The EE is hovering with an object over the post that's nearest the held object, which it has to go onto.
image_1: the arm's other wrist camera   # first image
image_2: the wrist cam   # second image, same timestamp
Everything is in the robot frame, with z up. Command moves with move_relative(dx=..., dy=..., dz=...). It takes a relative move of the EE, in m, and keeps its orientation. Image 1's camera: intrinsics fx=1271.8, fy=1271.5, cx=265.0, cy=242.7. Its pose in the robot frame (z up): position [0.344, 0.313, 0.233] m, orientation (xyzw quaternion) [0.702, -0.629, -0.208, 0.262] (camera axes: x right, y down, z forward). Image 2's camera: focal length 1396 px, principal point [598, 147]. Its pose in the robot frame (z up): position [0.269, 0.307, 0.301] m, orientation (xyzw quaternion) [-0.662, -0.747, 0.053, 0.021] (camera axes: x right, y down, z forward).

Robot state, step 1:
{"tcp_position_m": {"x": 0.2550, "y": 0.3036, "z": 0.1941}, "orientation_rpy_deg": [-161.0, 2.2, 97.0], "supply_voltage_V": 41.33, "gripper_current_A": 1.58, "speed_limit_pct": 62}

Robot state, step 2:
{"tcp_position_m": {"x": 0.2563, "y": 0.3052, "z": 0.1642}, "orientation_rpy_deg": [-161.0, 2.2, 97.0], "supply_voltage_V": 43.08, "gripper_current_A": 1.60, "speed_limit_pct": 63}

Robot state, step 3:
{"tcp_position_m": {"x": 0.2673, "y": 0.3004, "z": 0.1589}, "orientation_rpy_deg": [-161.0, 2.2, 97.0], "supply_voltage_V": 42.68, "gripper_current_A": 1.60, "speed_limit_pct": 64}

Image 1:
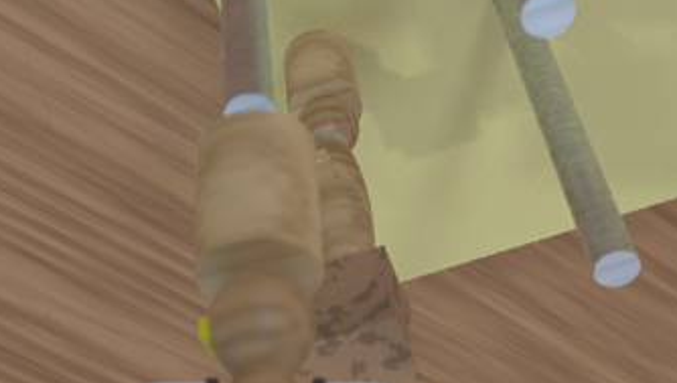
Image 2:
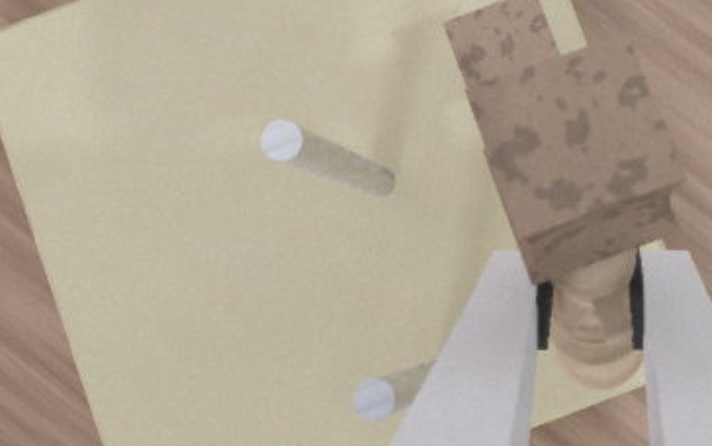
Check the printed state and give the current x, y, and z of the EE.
{"x": 0.2673, "y": 0.3004, "z": 0.1589}
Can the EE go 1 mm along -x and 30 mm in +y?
move_relative(dx=-0.0010, dy=0.0300, dz=0.0000)
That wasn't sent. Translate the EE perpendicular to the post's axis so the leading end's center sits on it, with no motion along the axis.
move_relative(dx=-0.0037, dy=-0.0002, dz=0.0000)
